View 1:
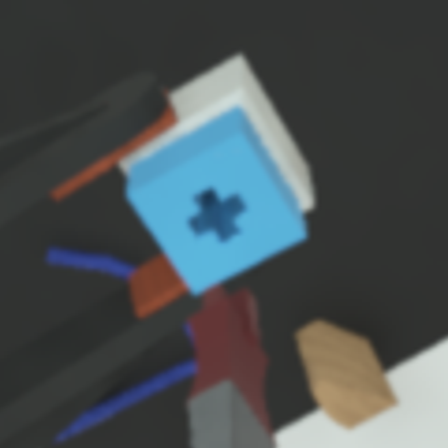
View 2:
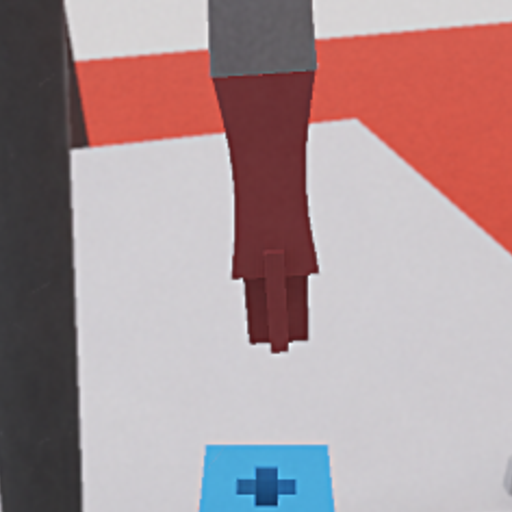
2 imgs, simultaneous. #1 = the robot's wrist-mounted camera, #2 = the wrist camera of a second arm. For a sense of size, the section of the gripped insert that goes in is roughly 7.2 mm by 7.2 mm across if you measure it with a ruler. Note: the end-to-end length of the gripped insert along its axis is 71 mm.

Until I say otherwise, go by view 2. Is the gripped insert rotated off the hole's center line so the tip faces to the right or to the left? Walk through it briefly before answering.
Tip at (278, 338)
30 mm back along its center line: (262, 56)
If it were straight, that would be at (282, 59)
The difference has a component of 19.6 px to the left
At about 10.65 px/mm, that's 19.6 / 10.65 = 1.8 mm
Its back end leans asin(1.8 / 30) = 3° that way, so its tip points to the right
Final answer: right

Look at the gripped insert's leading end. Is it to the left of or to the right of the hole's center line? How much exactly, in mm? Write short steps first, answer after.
Tip at (278, 338), hole at (266, 485)
Gap along the axis ≈ 23.3 mm
Pushed straight in, it lands at (277, 485)
Its miss has a component of 10.4 px to the right
Scale that way ≈ 7.21 px/mm
Offset = 10.4 / 7.21 = 1.4 mm
Final answer: 1.4 mm right

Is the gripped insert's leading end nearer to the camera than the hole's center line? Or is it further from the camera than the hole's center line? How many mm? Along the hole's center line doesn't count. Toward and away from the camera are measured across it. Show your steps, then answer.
View 2: tip at (278, 338), hole at (266, 485)
View 1: tip at (226, 306), hole at (217, 216)
Let g be the gap along the axis, d the offset away from view 2's camera, and s the offset to the right in view 2
s ≈ 1.4 mm
In view 2 it looks 17.4 mm out along the axis: 0.74 g + 0.67 d - 0.01 s = 17.4
In view 1 it looks 0.8 mm across the axis (right is positive): 0.88 d + 0.48 s = 0.8
Solving: g = 23.4 mm, d = 0.1 mm
Final answer: 0.1 mm further

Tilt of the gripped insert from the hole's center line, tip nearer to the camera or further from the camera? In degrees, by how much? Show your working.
If it were straight, the gripped insert would be seen about 59° from end-on
It's seen about 62° from end-on
Its back end leans 62 - 59 = 3° further from the camera, so its tip points nearer to the camera
Final answer: 3° nearer
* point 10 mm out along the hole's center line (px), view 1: (218, 249)
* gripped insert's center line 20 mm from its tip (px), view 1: (230, 384)
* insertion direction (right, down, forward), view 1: [-0.02, -0.54, 0.84]
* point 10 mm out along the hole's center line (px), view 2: (266, 428)
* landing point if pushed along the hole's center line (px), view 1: (223, 223)

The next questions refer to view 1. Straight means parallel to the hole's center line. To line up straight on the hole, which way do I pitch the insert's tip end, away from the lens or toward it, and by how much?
Toward the lens, 4°

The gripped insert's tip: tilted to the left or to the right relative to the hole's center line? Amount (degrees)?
1° left
